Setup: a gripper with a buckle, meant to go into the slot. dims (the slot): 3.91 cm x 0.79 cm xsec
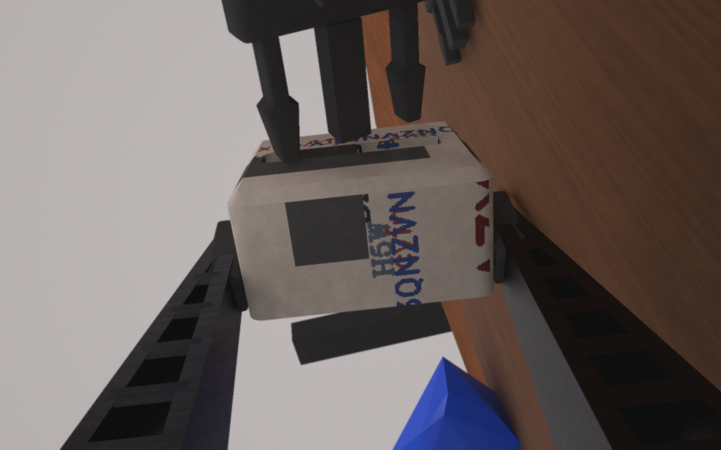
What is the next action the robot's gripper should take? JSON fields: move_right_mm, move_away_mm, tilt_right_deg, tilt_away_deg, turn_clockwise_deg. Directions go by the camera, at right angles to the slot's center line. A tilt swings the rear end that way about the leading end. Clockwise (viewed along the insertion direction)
{"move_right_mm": 0.0, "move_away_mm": -2.2, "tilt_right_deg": 0, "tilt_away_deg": 13, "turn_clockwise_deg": 25}
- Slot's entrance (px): [351, 148]
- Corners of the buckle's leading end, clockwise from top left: [273, 151], [406, 109], [421, 118], [284, 164]
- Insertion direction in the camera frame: [0.10, 0.92, 0.39]
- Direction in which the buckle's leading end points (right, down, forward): [0.08, 0.80, 0.59]
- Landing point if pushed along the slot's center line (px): [351, 146]
